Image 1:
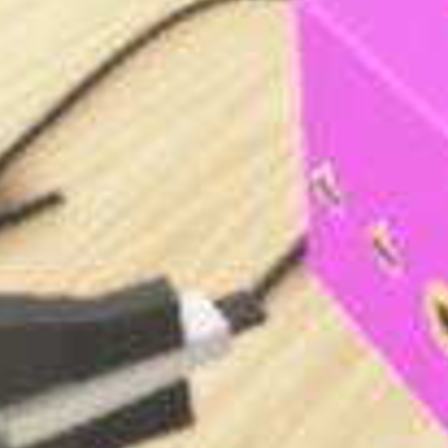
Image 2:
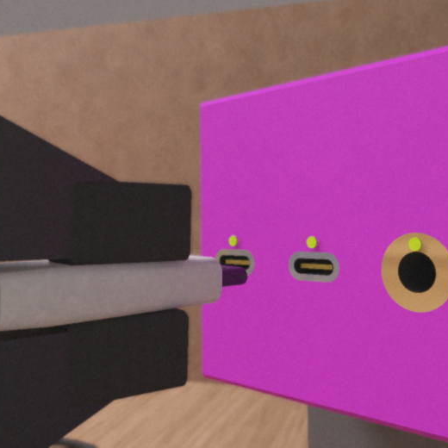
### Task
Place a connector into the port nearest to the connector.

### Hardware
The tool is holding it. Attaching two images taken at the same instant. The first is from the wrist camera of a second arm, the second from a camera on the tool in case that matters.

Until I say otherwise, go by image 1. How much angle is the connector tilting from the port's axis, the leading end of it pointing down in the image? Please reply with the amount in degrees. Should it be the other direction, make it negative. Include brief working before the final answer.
Leading end at (255, 304)
30 mm back along its center line: (64, 387)
If it were straight, that would be at (55, 373)
The difference has a component of 15.2 px down in the image
At about 7.22 px/mm, that's 15.2 / 7.22 = 2.1 mm
Its rear end leans asin(2.1 / 30) = 4° that way, so its leading end points up in the image
So: -4
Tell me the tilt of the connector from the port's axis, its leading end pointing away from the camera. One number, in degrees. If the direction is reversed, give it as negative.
4
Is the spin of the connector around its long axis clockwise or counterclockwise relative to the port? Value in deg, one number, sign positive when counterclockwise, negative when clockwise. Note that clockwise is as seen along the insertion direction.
-3
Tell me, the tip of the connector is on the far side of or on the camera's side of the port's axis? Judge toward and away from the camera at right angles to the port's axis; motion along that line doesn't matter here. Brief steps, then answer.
Image 1: leading end at (255, 304), port at (384, 252)
Image 2: leading end at (226, 274), port at (313, 266)
Let g be the gap along the axis, d the offset away from image 1's camera, and s the offset downward in image 1
s ≈ 1.2 mm
In image 1 it looks 20.5 mm out along the axis: 0.93 g + 0.37 d = 20.5
In image 2 it looks 0.2 mm across the axis (down is positive): 0.57 d + 0.82 s = 0.2
Solving: g = 22.6 mm, d = -1.4 mm
So: camera's side
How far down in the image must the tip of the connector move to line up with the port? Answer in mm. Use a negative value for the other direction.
-1.2
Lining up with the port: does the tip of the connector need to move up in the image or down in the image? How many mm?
1.2 mm up
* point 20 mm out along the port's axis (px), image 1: (266, 292)
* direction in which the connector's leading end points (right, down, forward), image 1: [0.76, -0.34, 0.55]
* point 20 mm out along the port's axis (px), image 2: (230, 272)
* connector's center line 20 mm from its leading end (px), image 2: (122, 284)
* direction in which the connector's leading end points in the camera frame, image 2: [0.69, 0.02, 0.72]
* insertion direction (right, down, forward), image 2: [0.76, 0.02, 0.65]
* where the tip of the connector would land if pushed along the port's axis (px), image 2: (321, 267)
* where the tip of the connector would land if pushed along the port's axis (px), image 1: (390, 258)
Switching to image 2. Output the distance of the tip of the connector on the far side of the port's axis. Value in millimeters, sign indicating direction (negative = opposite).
-1.8
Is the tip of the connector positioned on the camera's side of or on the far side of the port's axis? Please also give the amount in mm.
1.8 mm to the camera's side
